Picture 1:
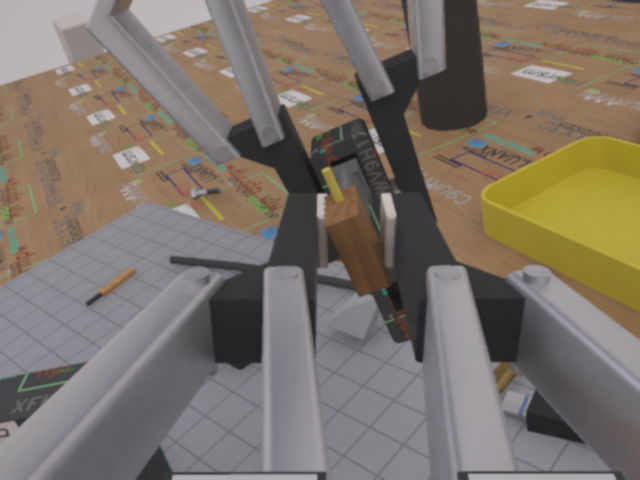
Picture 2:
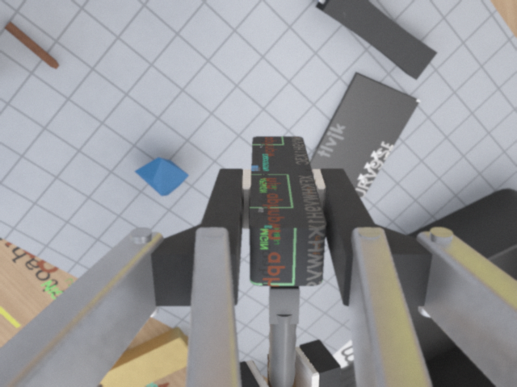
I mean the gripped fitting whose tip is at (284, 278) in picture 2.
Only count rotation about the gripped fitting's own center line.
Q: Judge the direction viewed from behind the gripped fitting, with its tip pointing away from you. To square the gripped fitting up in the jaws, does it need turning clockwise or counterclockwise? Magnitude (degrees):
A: 23° clockwise
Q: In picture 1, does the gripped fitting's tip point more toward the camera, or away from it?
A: away
